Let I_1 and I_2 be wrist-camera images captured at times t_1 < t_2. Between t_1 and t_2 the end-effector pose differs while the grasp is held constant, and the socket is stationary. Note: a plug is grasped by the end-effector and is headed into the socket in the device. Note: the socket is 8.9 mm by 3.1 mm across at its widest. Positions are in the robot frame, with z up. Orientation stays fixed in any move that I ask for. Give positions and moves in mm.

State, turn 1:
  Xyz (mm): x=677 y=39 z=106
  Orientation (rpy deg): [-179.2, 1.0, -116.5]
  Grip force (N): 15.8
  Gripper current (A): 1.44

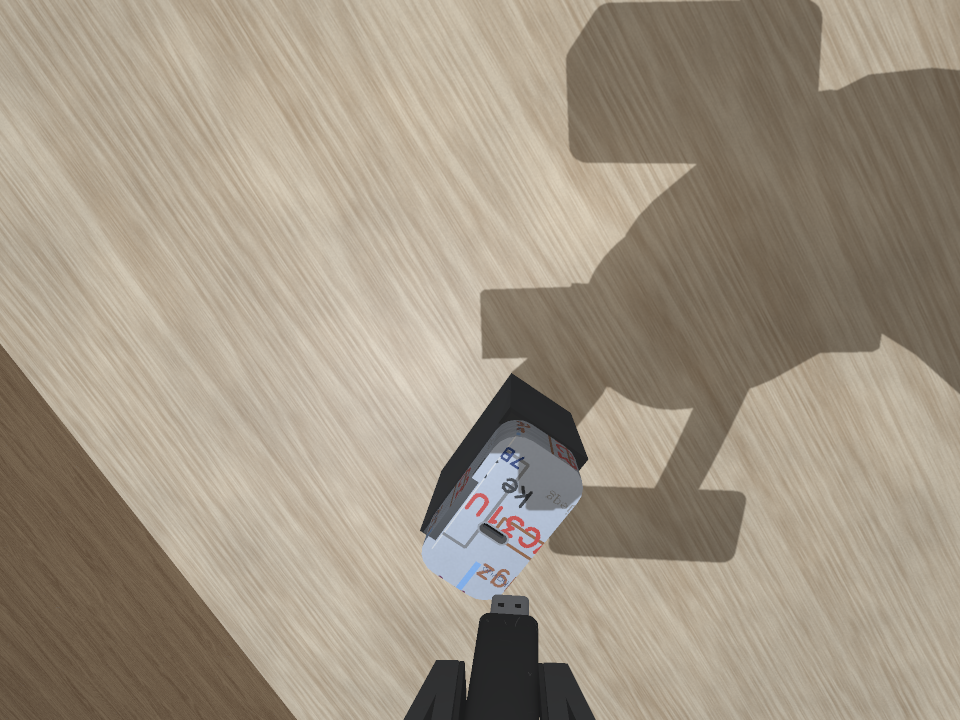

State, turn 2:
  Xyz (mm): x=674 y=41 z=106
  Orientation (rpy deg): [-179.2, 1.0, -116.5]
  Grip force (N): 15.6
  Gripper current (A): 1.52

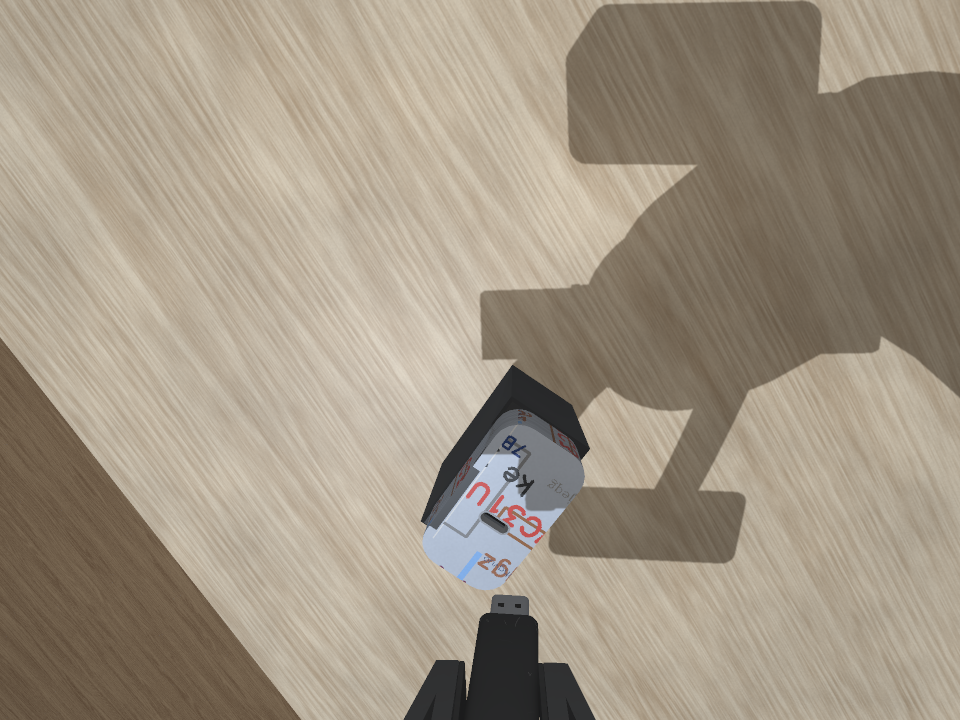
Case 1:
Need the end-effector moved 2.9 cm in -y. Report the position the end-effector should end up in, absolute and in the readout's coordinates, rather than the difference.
x=674 y=12 z=106
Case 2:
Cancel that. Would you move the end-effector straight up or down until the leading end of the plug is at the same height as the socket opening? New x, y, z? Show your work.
Now at x=674 y=41 z=106
Move by x=0 y=0 z=-27
x: 674 + 0 = 674
y: 41 + 0 = 41
z: 106 - 27 = 79
Answer: x=674 y=41 z=79
